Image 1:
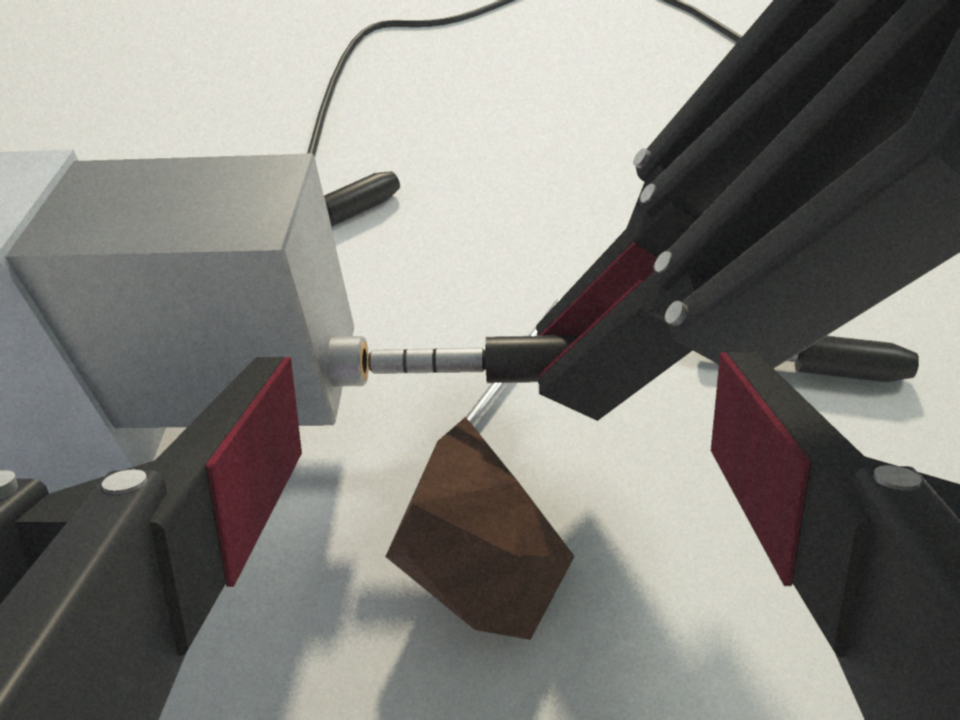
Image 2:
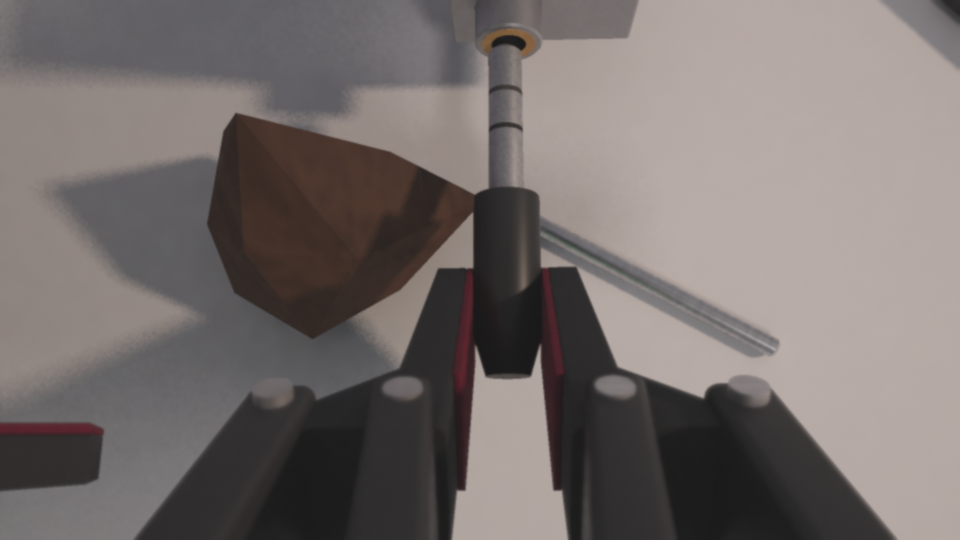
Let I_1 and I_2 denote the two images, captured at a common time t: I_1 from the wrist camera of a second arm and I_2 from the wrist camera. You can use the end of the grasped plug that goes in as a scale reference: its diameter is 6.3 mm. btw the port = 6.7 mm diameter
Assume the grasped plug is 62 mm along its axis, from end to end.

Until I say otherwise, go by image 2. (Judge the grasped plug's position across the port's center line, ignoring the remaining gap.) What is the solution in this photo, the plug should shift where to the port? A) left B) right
B

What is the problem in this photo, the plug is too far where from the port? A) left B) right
A

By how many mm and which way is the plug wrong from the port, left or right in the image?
0.8 mm left
